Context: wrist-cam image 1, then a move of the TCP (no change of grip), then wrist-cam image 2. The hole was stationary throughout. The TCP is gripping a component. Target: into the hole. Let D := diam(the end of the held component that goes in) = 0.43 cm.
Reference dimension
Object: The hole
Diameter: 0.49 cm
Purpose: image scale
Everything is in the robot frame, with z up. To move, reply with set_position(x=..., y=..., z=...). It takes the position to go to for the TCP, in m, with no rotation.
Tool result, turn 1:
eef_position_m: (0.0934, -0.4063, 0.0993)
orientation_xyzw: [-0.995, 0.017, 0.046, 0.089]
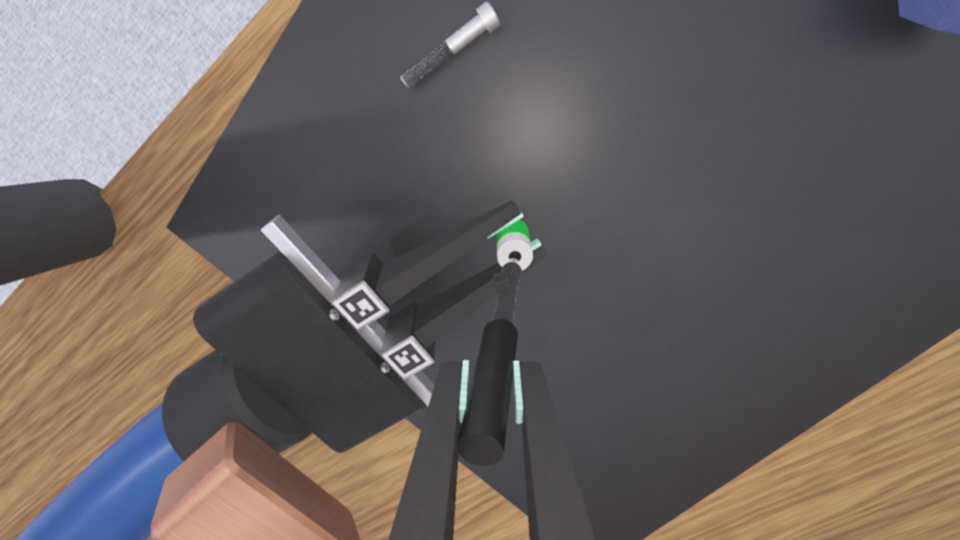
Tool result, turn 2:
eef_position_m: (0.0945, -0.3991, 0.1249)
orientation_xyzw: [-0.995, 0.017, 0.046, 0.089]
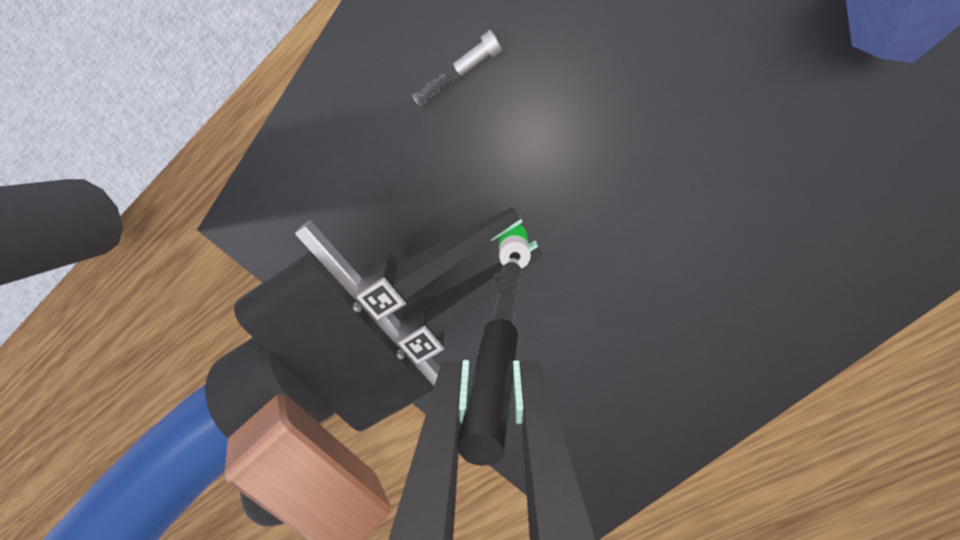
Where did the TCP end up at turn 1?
(0.0934, -0.4063, 0.0993)
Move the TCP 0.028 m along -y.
set_position(x=0.0945, y=-0.4271, z=0.1249)
